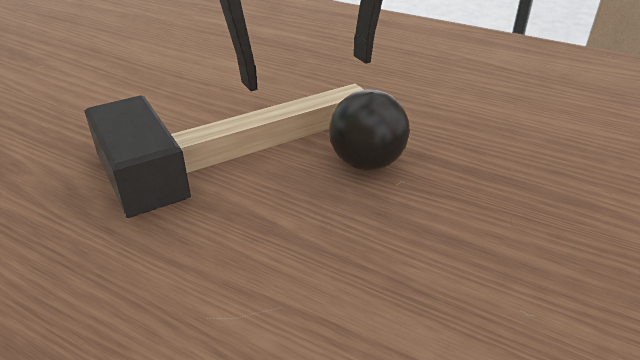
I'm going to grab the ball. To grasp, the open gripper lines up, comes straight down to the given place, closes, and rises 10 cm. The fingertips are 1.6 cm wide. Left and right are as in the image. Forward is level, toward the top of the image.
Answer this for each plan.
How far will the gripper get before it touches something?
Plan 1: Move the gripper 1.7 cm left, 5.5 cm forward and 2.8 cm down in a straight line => All the way
